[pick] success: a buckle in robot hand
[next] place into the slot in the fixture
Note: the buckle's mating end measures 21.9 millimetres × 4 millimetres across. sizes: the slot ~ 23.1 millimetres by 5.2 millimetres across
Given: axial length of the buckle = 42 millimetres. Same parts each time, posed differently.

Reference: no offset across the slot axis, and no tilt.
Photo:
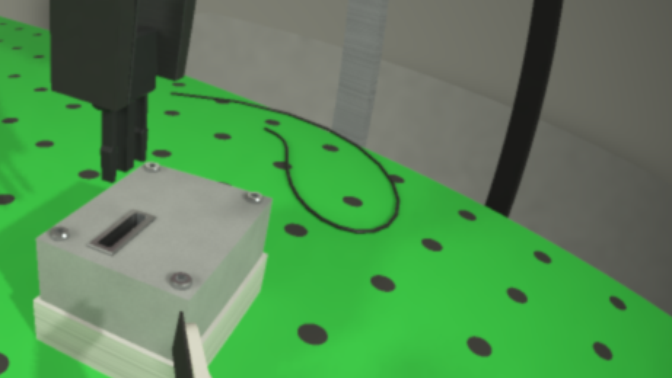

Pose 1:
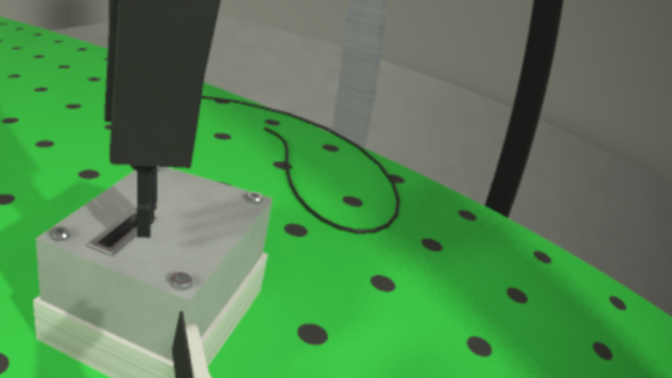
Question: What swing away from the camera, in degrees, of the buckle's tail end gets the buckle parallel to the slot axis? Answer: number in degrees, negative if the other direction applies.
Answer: -1
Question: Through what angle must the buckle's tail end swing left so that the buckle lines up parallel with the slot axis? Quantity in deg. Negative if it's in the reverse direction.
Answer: -2
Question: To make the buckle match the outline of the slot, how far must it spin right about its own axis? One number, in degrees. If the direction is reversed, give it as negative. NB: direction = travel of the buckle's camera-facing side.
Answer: -24
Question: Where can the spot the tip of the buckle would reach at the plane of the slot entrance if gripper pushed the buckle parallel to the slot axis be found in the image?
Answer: (146, 238)
